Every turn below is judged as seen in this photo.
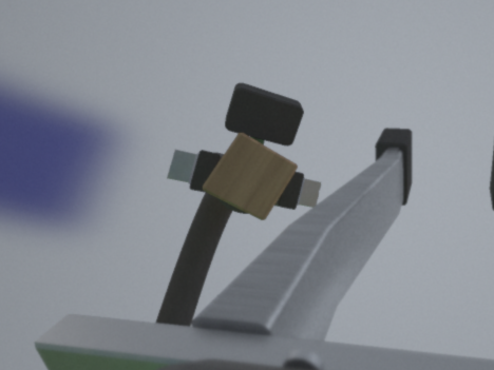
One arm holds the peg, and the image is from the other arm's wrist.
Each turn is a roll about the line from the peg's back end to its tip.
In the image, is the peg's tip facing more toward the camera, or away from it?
Toward

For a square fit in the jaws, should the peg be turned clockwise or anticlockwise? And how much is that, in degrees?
17° anticlockwise
